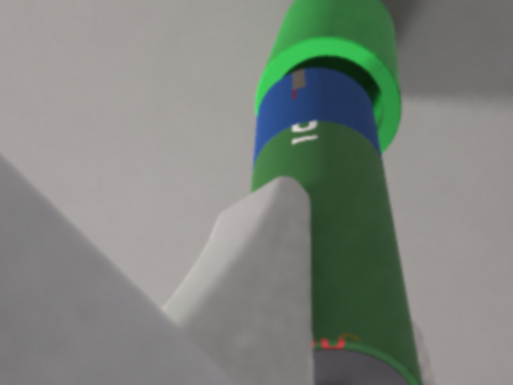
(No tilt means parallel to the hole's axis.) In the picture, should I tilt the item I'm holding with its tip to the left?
No

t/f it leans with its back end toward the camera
false

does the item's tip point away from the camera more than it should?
no

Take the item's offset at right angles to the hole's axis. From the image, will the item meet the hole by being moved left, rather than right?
No

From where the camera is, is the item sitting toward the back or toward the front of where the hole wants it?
front

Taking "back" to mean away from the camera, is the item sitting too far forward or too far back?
too far forward
